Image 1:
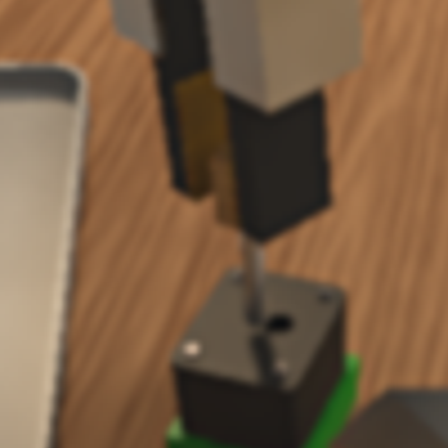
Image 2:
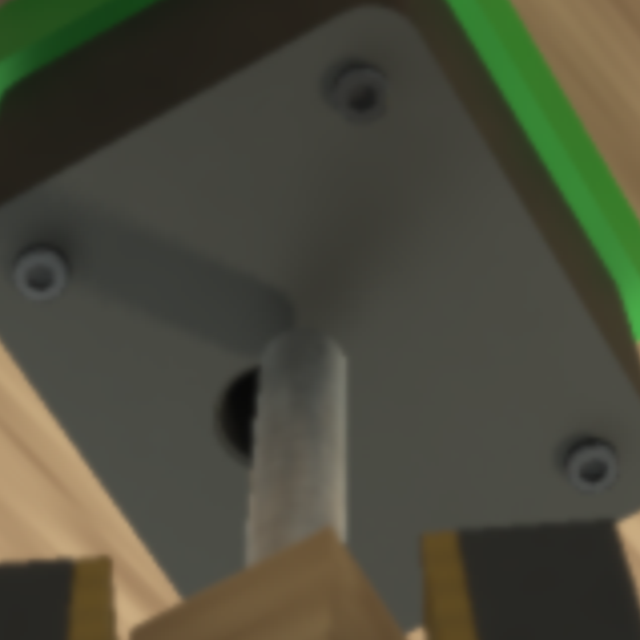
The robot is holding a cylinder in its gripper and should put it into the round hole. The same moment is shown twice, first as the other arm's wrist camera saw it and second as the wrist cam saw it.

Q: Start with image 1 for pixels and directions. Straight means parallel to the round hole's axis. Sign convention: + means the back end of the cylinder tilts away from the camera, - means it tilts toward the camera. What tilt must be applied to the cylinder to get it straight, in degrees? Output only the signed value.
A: +2
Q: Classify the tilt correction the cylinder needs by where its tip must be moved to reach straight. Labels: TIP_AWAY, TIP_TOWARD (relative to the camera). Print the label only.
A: TIP_TOWARD
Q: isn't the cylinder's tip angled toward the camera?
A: no
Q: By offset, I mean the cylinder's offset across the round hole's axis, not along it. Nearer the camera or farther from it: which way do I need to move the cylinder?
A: Farther from it.
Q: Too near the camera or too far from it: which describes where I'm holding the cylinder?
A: Too near the camera.
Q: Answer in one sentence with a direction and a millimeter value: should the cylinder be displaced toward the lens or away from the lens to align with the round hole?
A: It should be displaced 1.8 mm away from the lens.
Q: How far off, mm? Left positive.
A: 6.1 mm
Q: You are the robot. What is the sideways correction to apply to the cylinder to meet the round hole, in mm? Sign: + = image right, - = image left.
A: +6.1 mm
